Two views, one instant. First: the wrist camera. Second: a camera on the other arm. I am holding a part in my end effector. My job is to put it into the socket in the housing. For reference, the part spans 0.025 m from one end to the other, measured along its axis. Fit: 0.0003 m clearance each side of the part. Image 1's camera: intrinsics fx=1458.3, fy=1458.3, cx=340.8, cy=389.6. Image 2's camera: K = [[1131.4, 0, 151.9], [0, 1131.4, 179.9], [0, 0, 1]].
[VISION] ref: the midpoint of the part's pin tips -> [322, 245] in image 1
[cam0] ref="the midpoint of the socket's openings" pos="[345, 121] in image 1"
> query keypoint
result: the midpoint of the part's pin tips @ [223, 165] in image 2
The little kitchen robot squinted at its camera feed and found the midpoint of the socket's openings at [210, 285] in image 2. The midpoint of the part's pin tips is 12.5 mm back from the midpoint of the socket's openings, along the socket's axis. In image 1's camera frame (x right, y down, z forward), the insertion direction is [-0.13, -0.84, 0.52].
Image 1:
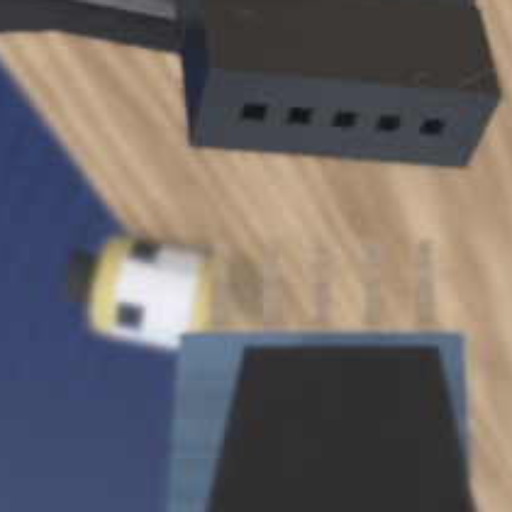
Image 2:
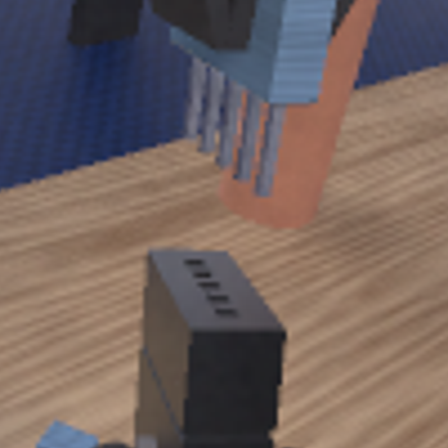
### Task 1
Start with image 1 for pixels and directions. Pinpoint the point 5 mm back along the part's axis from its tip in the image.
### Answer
[322, 304]
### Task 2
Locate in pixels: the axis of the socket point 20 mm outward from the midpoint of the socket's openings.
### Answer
[384, 342]
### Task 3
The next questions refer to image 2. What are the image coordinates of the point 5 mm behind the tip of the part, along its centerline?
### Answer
[231, 111]
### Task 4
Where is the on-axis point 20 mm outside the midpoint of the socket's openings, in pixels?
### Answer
[228, 74]
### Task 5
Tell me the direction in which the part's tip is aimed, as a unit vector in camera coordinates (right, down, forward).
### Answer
[-0.13, 0.93, 0.35]
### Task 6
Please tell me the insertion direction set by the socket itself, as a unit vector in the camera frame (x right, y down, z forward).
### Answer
[-0.07, 0.97, 0.24]
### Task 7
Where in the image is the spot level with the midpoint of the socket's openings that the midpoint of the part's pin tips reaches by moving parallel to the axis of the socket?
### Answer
[211, 298]
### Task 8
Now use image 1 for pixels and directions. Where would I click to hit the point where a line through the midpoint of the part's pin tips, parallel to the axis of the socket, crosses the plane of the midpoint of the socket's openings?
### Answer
[301, 111]
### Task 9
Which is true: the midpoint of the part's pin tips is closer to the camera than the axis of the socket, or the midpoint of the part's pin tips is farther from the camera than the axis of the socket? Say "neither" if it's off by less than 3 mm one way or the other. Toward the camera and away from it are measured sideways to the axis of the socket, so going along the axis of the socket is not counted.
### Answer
neither
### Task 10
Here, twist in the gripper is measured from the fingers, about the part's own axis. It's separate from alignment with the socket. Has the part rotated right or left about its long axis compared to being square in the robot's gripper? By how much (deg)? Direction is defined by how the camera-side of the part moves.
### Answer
0°
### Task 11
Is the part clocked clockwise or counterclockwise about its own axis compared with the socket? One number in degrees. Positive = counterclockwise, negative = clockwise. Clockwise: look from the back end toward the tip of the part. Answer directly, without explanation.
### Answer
15
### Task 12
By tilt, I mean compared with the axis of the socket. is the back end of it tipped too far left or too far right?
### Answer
left
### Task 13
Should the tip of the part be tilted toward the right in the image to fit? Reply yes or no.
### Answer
no
